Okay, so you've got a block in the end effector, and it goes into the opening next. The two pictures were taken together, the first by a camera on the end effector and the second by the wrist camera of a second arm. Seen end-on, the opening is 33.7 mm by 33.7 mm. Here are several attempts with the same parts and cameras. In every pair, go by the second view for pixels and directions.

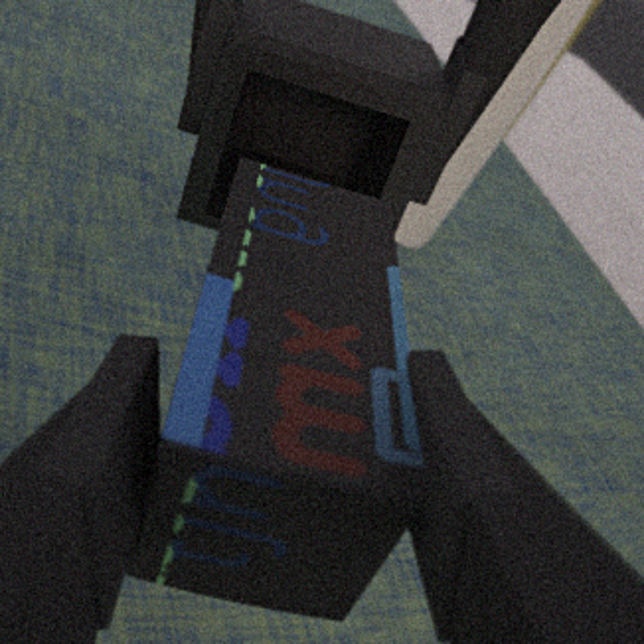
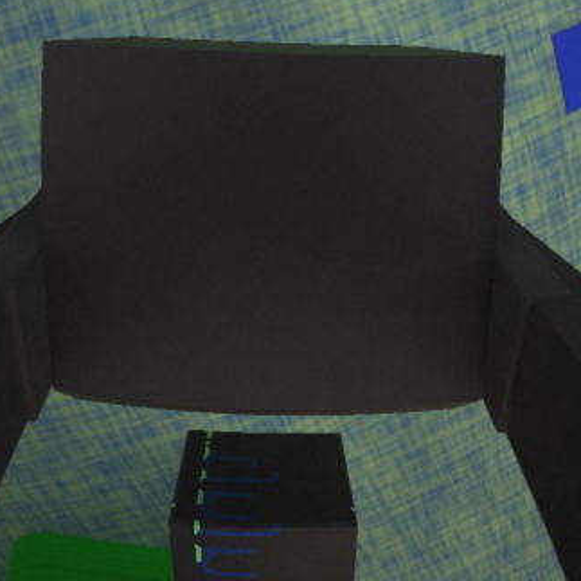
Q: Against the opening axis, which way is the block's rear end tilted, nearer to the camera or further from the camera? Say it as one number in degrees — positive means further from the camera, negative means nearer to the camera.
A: 0
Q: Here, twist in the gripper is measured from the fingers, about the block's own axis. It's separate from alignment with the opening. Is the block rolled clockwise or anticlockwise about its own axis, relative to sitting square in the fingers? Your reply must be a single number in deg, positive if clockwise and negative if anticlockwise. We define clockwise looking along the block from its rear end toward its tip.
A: +14
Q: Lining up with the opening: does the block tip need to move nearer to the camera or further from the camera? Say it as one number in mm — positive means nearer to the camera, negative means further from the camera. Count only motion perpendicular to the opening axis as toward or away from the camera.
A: +1
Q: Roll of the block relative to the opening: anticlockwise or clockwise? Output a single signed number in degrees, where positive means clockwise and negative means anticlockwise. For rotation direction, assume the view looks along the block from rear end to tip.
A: 0
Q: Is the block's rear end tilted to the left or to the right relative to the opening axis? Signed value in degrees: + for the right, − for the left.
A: 0

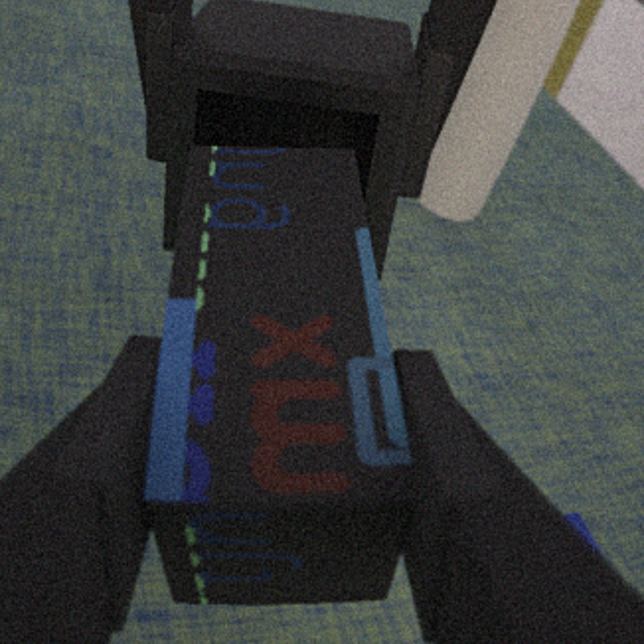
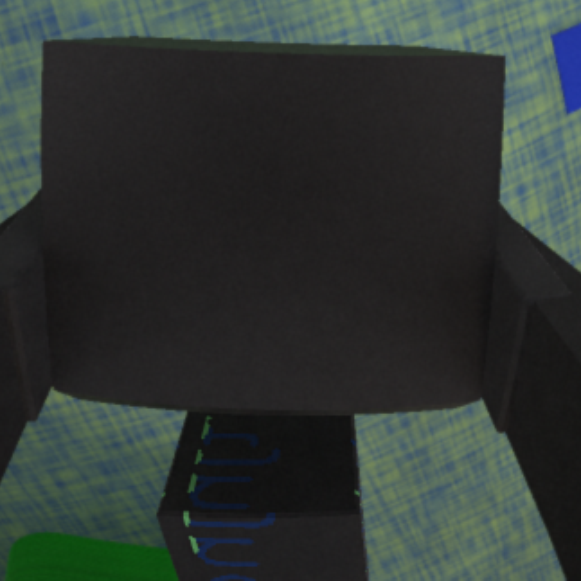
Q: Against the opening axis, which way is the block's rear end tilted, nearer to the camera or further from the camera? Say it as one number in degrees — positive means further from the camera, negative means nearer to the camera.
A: +6
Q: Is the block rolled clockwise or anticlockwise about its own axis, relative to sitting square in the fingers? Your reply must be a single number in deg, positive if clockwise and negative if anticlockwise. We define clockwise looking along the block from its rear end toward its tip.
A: 0
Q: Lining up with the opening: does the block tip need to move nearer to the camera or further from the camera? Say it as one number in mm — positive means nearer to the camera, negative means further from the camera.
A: -4
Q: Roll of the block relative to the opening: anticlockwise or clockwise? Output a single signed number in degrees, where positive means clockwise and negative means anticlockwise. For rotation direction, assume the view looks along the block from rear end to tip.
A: -4
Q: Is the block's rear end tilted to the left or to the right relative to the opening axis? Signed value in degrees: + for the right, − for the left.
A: +7
